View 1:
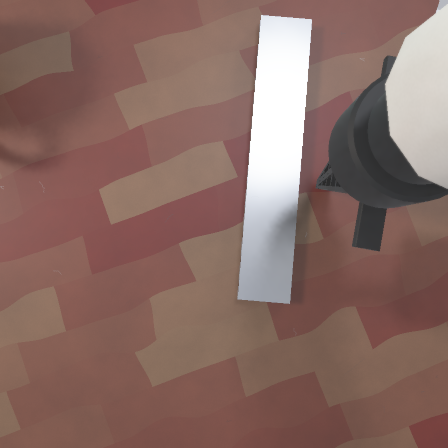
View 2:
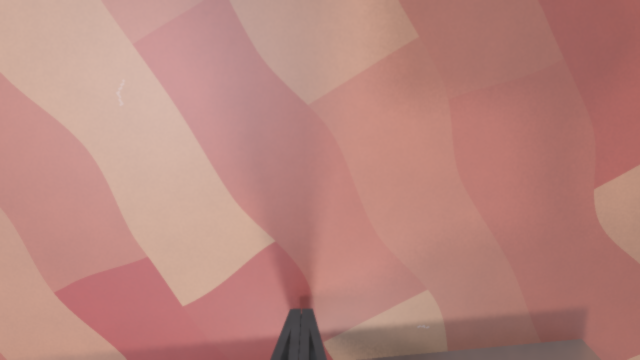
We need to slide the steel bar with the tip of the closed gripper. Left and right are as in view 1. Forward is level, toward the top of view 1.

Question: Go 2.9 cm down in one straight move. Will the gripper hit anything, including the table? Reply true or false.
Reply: true
